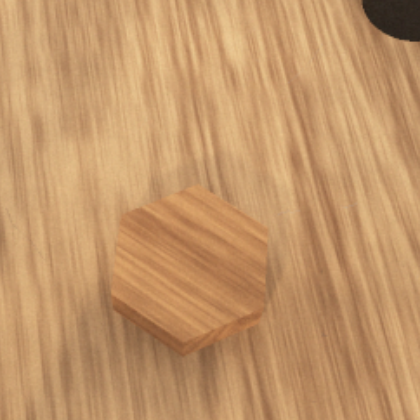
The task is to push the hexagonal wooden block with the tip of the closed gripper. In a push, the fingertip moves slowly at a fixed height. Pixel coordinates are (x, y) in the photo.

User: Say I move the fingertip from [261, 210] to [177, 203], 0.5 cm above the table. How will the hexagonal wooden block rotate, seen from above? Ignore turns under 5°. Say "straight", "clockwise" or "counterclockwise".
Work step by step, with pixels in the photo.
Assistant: In the photo, it goes mostly left.
The center of mass is at [190, 269].
The push's line passes above the center of mass.
Pushing left, above the center of mass, turns it counterclockwise.
Answer: counterclockwise
